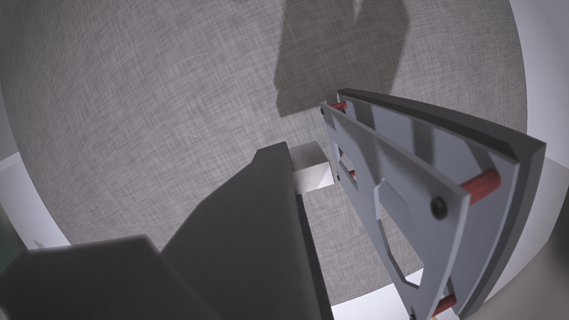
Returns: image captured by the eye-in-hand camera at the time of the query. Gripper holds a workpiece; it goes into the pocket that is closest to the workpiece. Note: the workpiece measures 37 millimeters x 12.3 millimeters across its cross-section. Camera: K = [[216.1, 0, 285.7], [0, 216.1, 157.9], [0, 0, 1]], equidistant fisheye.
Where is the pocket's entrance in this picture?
(344, 163)
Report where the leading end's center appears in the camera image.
(325, 159)
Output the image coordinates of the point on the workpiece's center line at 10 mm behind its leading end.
(307, 164)
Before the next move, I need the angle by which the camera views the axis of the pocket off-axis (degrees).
80
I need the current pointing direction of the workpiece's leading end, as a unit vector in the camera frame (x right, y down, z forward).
[0.95, -0.29, -0.07]
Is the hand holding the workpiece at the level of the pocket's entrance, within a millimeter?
No
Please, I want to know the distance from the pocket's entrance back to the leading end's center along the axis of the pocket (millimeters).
10.6
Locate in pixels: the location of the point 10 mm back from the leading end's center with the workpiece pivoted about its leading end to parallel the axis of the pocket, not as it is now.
(307, 164)
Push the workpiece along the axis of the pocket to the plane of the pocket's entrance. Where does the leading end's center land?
(343, 153)
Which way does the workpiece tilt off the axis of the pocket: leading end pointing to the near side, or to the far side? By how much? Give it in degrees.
0°
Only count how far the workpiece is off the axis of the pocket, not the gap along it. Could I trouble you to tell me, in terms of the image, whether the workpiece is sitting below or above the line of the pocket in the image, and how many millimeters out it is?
Above, 5.4 mm
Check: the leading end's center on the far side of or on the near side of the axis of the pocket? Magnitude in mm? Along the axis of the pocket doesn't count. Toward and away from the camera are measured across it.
Can't tell exactly from this view: probably between 10.0 mm to the near side and 4.0 mm to the far side. A closer look or another angle would help.
